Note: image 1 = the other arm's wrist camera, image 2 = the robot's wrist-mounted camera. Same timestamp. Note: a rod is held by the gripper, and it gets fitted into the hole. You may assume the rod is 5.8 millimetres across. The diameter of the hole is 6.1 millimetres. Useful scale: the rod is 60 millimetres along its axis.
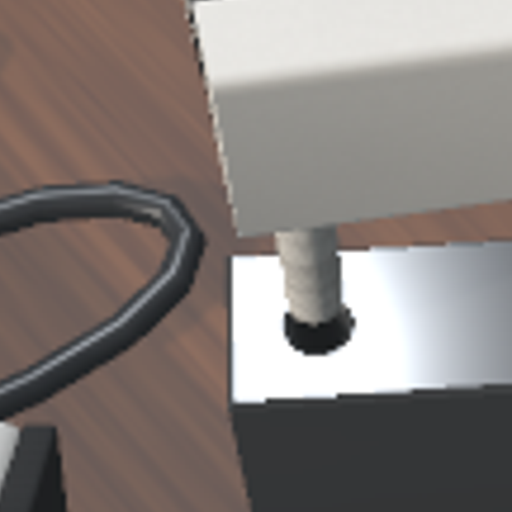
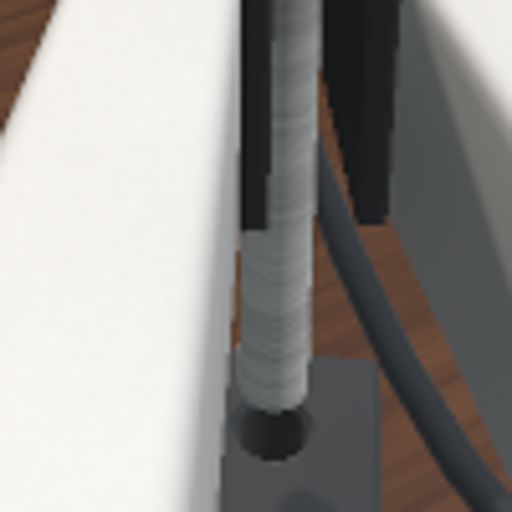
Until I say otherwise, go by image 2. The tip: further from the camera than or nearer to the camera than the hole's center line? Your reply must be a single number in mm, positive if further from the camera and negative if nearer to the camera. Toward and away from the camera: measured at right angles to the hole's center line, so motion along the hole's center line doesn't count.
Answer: 0.0

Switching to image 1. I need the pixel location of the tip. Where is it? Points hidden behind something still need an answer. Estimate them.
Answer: (315, 302)

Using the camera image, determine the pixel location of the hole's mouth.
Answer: (318, 324)

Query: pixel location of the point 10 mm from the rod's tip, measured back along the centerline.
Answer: (308, 247)

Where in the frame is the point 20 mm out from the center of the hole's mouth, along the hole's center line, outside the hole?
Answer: (304, 212)

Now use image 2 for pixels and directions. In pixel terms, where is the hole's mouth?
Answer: (272, 427)

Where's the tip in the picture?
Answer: (273, 391)

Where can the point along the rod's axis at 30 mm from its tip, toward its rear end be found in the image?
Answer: (279, 104)

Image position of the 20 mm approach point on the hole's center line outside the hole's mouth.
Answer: (276, 247)

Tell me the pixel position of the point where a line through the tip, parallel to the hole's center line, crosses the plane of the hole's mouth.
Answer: (272, 427)

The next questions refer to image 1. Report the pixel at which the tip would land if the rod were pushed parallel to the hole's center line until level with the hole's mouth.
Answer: (318, 324)
